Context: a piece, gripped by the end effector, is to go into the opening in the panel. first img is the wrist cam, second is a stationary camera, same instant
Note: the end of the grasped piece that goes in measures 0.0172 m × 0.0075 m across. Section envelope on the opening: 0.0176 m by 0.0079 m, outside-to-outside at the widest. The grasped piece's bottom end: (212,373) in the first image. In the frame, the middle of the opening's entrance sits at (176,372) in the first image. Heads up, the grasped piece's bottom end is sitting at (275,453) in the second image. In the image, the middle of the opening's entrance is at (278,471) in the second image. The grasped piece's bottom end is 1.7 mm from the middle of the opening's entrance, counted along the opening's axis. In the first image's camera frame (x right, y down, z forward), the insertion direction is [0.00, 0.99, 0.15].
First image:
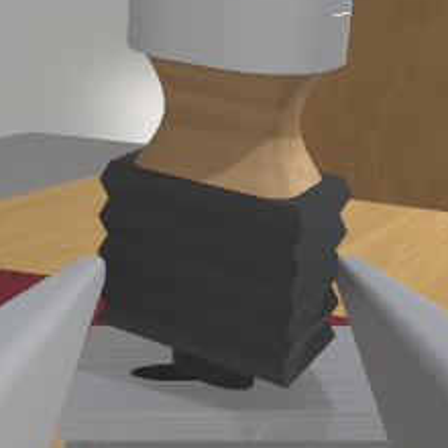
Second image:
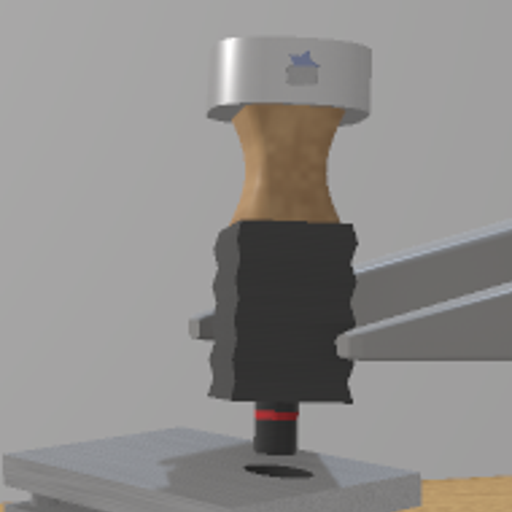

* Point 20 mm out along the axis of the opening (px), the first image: (175,271)
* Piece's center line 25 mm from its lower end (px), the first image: (221,249)
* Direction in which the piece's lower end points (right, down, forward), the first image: [-0.07, 0.96, 0.28]
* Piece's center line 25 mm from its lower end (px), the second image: (280,311)
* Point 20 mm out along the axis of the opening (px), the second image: (275,355)
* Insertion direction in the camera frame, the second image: [0.03, 1.00, -0.04]
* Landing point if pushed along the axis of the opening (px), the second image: (275,463)
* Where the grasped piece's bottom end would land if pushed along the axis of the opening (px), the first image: (212,382)

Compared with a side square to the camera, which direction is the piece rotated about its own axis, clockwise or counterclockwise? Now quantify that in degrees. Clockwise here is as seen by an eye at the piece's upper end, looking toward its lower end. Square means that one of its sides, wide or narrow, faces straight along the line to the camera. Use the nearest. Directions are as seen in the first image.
28° clockwise

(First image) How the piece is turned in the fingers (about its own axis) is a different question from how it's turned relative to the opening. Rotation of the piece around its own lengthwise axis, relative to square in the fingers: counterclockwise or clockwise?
Clockwise

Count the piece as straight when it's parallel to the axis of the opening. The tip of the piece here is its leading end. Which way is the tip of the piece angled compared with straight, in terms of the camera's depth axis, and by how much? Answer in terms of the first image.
Away from the camera, 7°

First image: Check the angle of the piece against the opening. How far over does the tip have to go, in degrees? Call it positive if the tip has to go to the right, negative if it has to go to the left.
+4°

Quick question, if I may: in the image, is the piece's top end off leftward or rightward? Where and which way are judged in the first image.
It is off 4° rightward.

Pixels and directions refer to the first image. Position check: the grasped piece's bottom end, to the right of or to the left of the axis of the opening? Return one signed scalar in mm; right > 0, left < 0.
6.7

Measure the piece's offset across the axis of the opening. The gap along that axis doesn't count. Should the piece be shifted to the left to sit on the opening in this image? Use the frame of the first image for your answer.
Yes

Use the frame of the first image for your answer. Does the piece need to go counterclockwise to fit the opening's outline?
Yes

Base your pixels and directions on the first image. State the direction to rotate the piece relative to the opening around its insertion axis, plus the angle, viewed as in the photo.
counterclockwise, 29°

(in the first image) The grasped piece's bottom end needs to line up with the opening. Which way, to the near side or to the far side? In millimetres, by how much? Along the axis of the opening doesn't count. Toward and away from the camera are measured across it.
4.6 mm to the far side

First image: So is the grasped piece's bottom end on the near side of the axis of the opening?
Yes
